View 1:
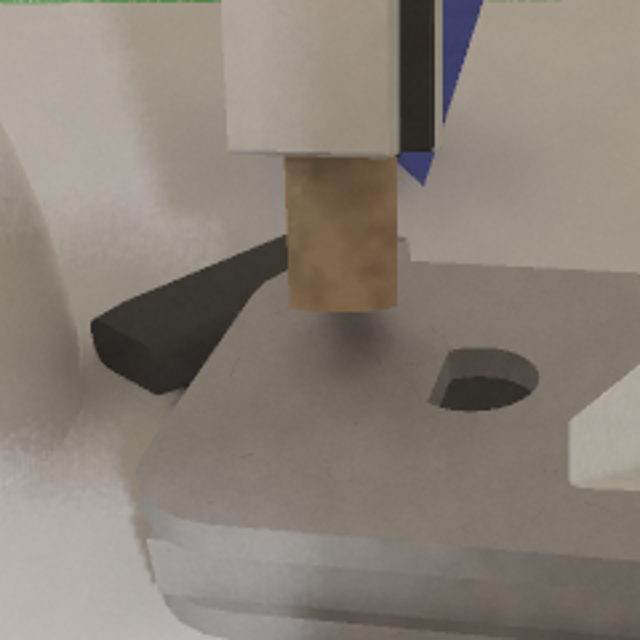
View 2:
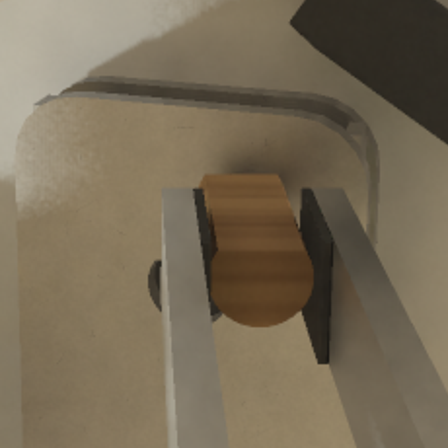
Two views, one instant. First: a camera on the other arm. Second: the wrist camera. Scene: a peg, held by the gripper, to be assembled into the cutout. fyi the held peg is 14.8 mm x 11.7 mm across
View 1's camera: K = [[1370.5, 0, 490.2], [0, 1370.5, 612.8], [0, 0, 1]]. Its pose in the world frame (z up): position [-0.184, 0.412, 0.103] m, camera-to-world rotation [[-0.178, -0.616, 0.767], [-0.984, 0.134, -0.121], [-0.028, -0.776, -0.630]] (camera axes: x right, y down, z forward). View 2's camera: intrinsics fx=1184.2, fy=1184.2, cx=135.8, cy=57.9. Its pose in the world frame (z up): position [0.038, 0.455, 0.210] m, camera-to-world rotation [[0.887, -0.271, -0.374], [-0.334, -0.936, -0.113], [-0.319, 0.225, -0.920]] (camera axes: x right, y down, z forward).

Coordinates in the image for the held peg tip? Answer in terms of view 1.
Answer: (337, 303)

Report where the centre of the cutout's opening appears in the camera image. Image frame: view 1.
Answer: (474, 378)

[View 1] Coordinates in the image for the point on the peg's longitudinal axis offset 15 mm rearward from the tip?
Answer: (334, 176)

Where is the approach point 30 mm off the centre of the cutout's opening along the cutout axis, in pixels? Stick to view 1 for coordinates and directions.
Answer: (464, 122)

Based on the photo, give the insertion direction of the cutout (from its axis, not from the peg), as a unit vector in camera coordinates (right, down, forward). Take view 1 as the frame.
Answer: [0.03, 0.78, 0.63]

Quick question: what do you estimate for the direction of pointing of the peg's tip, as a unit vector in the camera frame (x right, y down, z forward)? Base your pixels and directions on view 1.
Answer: [-0.02, 0.94, 0.35]

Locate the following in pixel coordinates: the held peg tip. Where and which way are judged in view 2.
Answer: (240, 198)

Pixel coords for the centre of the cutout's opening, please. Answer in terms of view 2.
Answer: (188, 287)

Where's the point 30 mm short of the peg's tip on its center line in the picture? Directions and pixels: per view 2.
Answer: (258, 270)

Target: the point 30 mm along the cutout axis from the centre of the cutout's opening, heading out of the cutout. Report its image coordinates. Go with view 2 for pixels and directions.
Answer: (134, 366)

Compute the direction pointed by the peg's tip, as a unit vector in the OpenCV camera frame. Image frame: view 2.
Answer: [0.00, -0.22, 0.97]

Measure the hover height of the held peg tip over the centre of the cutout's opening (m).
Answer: 0.0035 m

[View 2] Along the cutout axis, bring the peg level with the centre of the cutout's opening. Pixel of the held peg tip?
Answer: (245, 191)

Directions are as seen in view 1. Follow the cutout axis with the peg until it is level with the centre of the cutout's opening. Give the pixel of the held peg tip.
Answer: (340, 329)

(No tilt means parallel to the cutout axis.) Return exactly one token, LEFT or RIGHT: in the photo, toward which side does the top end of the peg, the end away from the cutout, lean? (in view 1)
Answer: RIGHT

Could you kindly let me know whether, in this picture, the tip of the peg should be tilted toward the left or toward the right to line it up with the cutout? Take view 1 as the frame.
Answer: The tip should be tilted toward the right.

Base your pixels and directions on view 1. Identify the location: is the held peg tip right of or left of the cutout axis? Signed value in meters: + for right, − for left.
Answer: -0.0158

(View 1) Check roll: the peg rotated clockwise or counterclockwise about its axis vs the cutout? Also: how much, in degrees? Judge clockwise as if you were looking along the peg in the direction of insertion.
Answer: 0°

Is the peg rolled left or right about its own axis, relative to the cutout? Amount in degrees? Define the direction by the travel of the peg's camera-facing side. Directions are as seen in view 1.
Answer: 0°

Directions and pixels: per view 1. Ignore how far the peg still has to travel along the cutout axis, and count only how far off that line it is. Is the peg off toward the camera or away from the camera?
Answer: away from the camera

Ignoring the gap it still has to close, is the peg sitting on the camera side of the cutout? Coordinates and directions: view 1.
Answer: No

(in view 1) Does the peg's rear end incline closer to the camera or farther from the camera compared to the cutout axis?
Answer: Farther

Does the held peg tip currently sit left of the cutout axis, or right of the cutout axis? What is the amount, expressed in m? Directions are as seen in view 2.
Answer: Right, 0.0099 m

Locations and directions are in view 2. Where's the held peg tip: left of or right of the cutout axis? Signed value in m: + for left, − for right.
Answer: -0.0099

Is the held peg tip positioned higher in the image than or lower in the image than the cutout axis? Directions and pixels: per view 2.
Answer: Higher

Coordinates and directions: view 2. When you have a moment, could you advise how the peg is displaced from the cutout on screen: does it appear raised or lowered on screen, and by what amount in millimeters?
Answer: Raised, 19.0 mm
